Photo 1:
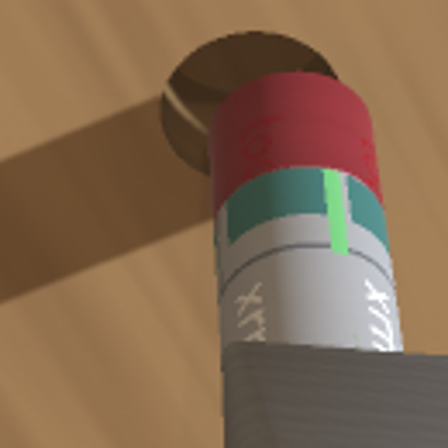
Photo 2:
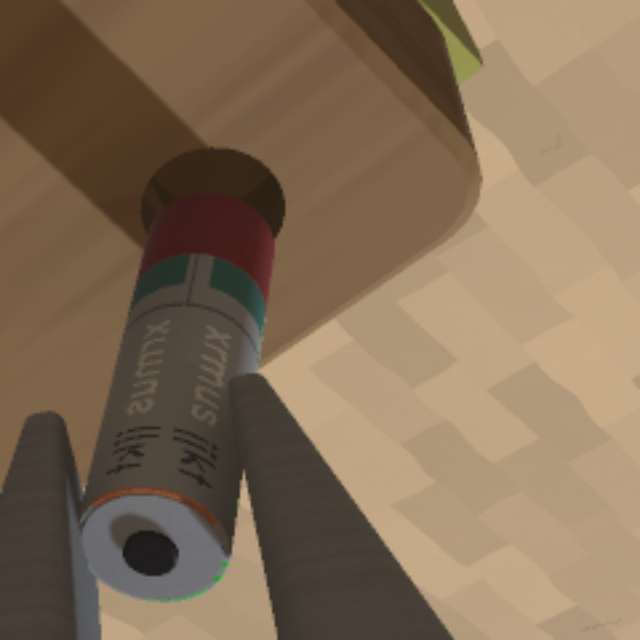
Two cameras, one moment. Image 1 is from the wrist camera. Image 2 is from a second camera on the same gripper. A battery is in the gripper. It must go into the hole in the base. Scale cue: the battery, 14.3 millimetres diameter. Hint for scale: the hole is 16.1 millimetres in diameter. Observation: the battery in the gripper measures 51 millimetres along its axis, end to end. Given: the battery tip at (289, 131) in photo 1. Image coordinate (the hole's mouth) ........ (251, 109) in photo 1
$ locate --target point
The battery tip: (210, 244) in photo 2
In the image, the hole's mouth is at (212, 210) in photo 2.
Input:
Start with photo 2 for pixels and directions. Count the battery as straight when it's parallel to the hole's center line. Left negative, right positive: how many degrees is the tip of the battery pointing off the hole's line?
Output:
7°
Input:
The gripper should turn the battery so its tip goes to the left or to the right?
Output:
So the tip goes to the left.
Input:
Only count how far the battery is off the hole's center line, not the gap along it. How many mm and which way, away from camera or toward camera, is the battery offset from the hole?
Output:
3.4 mm away from the camera.
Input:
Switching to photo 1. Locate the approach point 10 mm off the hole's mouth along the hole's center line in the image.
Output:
(258, 175)
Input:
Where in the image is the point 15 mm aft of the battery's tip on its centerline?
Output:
(301, 251)
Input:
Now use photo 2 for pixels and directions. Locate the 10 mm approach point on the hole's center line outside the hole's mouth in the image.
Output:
(213, 257)
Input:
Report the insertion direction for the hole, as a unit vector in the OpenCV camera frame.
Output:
[0.13, -0.55, 0.82]
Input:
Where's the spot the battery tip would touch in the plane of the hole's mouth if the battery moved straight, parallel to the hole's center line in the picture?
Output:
(210, 236)
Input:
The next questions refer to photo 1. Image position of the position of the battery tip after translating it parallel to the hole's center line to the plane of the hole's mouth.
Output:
(288, 119)
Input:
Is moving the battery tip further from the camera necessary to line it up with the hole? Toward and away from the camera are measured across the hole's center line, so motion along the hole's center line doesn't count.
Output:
No
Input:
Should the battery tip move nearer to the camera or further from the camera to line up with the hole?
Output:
Nearer
